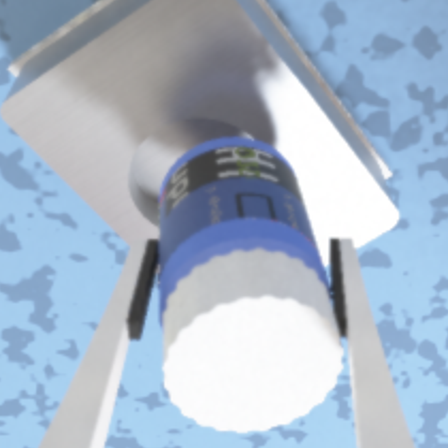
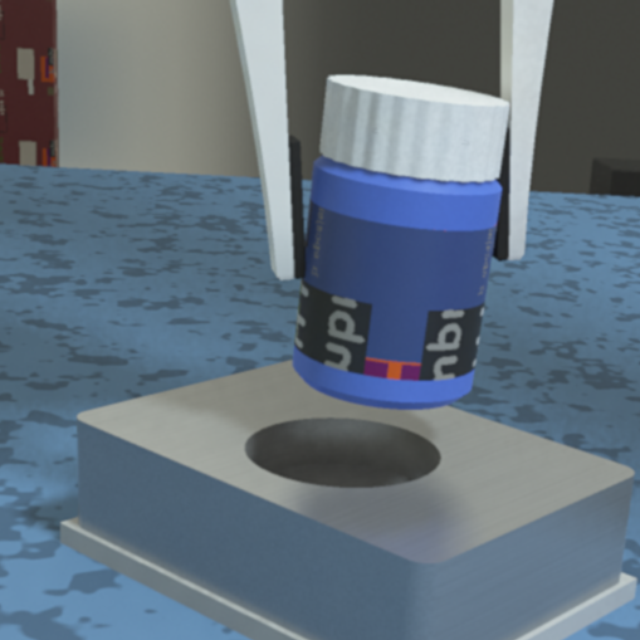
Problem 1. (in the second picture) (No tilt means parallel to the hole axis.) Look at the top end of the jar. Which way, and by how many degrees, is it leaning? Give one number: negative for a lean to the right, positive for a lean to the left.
-3.4°
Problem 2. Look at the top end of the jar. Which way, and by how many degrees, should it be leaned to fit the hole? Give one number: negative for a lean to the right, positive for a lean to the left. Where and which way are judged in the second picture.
+3.4°
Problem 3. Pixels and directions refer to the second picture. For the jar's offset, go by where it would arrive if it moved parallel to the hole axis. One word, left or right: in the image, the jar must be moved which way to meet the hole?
left
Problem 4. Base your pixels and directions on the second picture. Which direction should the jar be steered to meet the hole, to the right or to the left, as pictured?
It should be steered to the left.
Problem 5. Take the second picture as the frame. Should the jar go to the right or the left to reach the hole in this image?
The left
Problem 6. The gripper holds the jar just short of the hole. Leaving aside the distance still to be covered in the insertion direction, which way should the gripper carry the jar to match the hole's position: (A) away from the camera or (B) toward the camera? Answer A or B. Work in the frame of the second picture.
B
